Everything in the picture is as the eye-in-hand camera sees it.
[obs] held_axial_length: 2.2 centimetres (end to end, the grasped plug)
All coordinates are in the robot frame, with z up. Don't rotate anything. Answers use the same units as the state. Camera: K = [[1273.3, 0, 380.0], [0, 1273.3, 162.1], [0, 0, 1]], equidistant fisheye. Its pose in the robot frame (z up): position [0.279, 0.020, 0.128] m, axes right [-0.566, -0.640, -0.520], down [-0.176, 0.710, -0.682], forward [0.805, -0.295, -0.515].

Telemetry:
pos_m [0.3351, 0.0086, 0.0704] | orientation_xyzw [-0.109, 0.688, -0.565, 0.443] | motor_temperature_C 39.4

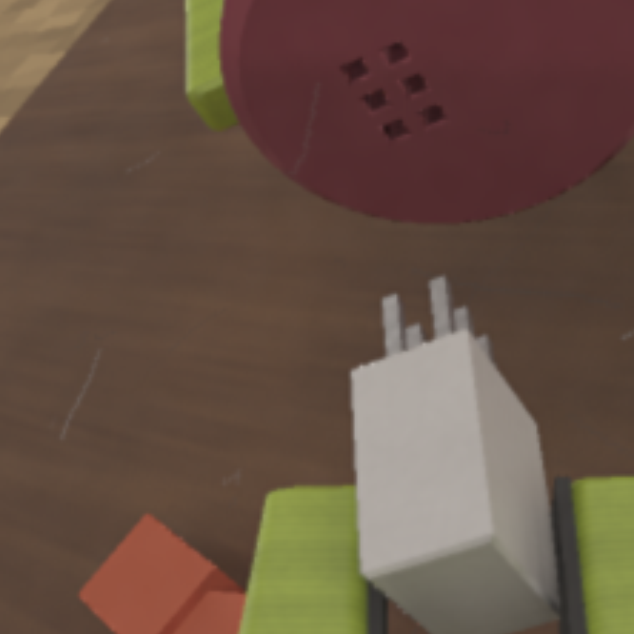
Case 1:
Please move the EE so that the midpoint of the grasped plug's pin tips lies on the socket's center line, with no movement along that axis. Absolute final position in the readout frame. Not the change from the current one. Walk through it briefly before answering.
Now at [0.3351, 0.0086, 0.0704]
Move by [0.0005, 0.0008, 0.0029]
x: 0.3351 + 0.0005 = 0.3356
y: 0.0086 + 0.0008 = 0.0094
z: 0.0704 + 0.0029 = 0.0733
=> [0.3356, 0.0094, 0.0733]
